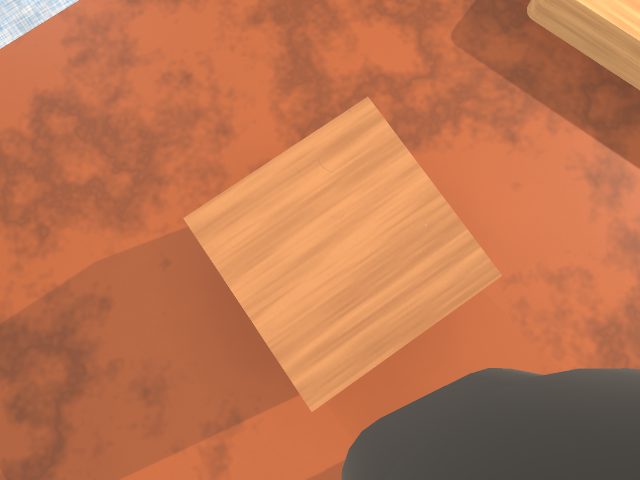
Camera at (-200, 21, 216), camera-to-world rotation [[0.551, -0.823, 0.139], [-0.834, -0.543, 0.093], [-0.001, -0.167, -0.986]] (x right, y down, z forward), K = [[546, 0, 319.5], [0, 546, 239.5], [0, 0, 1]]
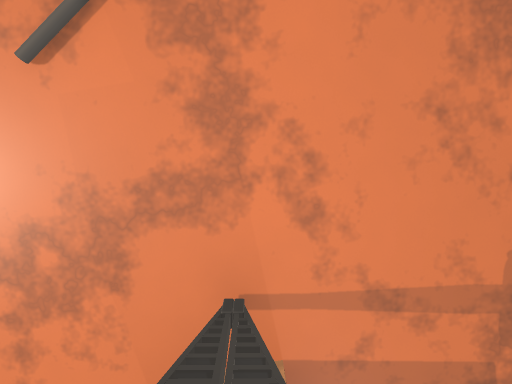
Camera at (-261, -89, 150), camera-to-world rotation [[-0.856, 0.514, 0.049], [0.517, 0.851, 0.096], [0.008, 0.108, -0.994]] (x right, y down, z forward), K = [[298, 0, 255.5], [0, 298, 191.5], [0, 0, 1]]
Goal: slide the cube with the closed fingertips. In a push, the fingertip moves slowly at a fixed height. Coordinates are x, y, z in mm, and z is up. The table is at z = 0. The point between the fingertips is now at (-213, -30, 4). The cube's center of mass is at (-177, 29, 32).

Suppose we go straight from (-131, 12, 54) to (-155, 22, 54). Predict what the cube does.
It slides along with almost no turn.

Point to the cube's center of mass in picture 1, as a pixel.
(337, 261)
